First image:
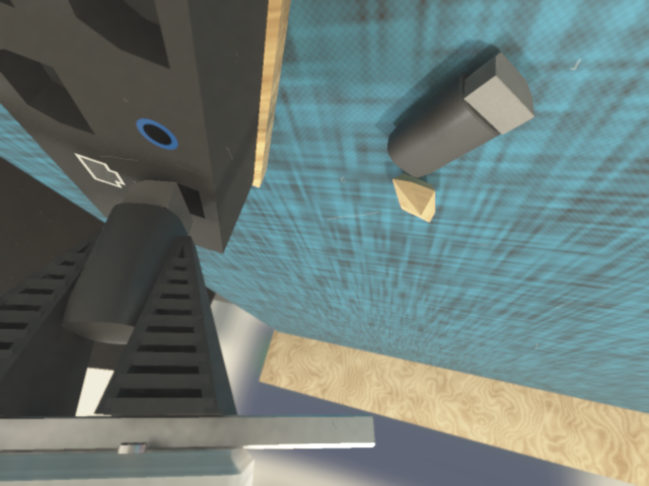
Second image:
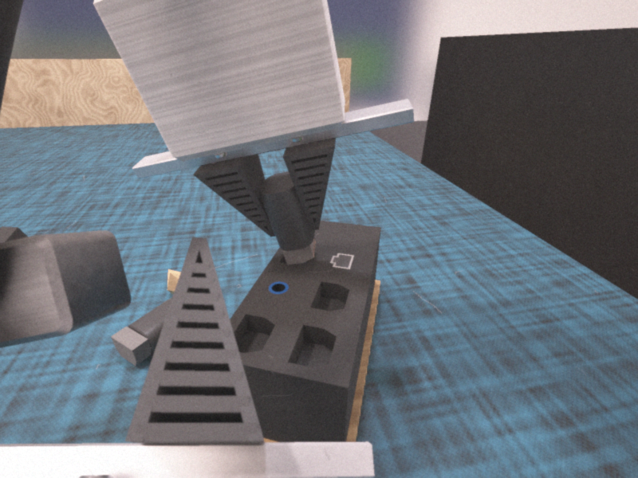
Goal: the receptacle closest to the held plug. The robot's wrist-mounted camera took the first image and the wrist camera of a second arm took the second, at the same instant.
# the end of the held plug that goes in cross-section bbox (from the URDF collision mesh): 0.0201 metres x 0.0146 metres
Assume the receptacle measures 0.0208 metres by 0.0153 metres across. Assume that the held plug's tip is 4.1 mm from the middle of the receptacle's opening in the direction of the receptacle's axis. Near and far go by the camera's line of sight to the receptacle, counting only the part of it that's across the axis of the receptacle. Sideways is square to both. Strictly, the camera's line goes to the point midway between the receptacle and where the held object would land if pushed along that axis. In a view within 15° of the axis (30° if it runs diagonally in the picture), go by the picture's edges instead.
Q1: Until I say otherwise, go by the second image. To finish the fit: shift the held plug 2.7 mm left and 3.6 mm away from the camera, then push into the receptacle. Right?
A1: No. Swing the held plug's back end 14° right and 6° away from the camera, pivoting on its tip. Twist it 9° clockwise, as seen from its back end. Then make that move, and guide it straight in.

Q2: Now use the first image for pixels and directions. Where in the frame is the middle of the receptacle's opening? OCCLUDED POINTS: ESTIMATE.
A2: [180, 198]

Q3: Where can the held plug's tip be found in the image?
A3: [162, 201]

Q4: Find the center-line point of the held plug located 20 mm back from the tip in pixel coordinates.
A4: [143, 252]

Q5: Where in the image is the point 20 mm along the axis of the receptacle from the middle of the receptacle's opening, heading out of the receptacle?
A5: [153, 249]

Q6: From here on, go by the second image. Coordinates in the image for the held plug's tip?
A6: [302, 251]

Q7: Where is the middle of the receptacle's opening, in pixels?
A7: [297, 254]

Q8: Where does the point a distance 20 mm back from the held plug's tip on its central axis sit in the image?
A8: [292, 222]

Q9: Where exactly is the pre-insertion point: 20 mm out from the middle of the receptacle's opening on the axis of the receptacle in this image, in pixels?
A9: [296, 223]

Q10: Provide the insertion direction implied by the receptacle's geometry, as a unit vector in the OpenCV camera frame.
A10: [0.00, 0.87, 0.50]

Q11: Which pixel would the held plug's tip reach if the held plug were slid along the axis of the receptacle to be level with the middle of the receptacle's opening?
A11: [302, 257]

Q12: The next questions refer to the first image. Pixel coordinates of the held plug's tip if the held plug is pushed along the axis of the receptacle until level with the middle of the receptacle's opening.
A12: [168, 191]

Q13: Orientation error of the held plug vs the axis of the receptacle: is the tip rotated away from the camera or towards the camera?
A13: away
